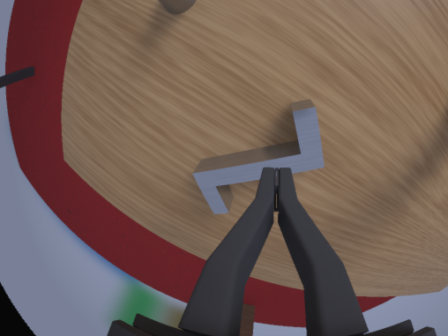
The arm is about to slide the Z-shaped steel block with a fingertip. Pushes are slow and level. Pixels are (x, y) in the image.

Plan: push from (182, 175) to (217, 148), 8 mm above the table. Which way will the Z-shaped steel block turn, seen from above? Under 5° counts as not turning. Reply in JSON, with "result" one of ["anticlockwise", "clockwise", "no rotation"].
{"result": "clockwise"}
